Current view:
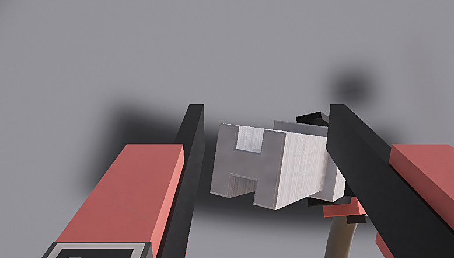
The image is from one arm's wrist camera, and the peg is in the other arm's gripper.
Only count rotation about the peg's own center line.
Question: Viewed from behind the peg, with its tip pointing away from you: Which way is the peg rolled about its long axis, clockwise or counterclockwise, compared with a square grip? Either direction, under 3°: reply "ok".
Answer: Counterclockwise
